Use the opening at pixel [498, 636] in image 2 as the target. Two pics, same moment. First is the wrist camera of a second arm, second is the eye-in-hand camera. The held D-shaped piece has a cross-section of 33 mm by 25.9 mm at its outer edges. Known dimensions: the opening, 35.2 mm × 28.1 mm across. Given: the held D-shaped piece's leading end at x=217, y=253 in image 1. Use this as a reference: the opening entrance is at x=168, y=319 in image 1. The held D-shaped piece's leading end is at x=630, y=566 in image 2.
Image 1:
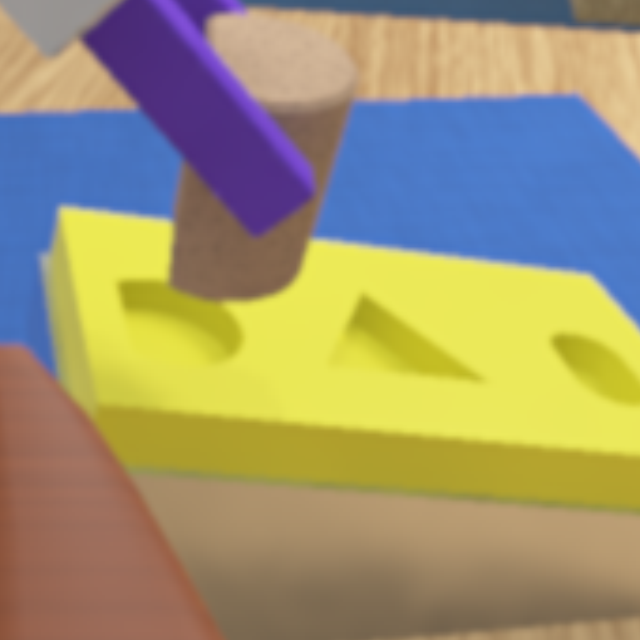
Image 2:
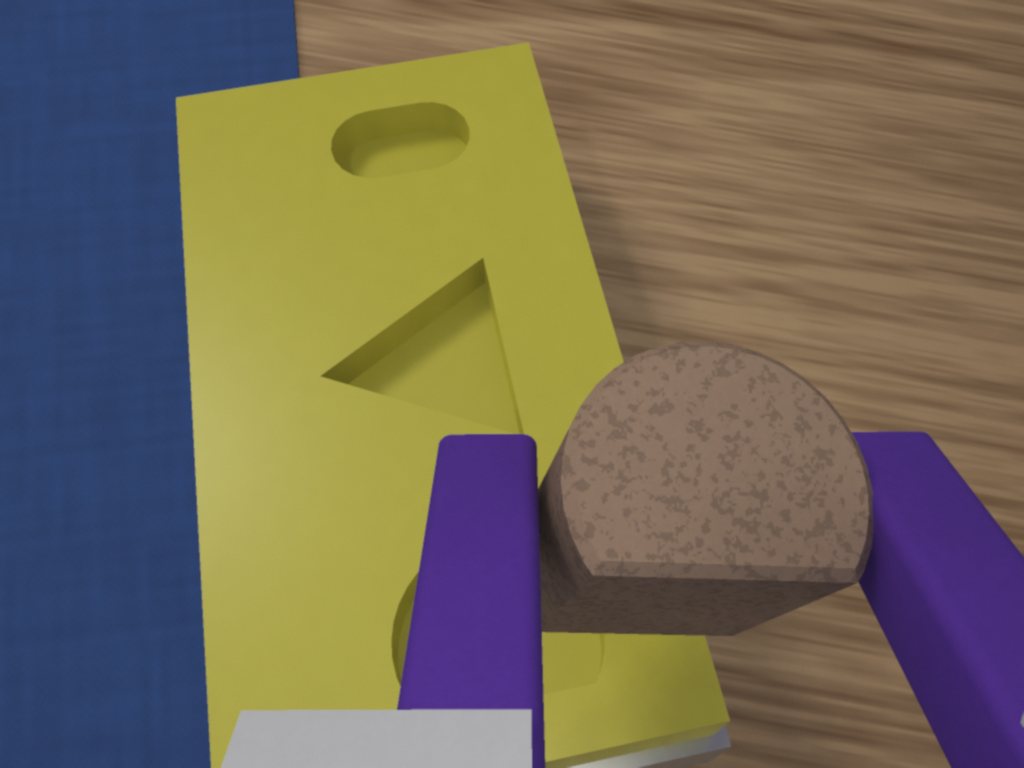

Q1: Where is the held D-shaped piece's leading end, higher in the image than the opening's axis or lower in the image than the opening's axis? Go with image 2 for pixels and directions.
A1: Higher

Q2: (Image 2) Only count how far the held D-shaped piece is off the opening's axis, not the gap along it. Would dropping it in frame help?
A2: Yes

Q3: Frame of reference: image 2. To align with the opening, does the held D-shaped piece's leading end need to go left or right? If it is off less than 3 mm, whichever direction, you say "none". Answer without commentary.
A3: Left

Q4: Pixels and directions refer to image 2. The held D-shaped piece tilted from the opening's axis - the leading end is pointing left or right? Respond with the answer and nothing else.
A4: Left

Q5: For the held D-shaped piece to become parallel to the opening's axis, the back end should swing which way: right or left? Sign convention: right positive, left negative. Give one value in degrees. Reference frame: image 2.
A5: -8

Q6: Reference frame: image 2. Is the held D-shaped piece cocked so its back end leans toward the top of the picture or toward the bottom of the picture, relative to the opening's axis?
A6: Down

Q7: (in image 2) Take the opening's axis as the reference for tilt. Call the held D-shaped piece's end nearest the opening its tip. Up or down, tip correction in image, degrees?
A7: Down 5°

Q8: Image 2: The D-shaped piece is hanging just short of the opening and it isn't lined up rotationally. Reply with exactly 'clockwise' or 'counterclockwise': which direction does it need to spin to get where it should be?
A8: counterclockwise

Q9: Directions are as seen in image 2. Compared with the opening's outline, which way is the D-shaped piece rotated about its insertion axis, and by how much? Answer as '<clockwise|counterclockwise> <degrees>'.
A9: clockwise 12
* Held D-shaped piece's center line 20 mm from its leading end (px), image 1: x=237, y=163
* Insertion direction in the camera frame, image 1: [-0.19, 0.76, 0.62]
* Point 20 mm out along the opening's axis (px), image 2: x=494, y=604
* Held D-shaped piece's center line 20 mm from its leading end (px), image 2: x=668, y=532
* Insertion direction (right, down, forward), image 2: [0.01, 0.47, 0.88]
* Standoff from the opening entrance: 28.6 mm
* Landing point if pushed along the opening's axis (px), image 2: x=614, y=618
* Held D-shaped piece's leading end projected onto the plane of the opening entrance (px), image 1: x=179, y=371

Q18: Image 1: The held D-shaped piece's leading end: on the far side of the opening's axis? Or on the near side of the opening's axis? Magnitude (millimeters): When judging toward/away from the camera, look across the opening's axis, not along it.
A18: 18.7 mm to the near side

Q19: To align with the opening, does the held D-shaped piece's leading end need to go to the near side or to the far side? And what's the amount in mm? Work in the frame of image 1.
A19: 18.7 mm to the far side
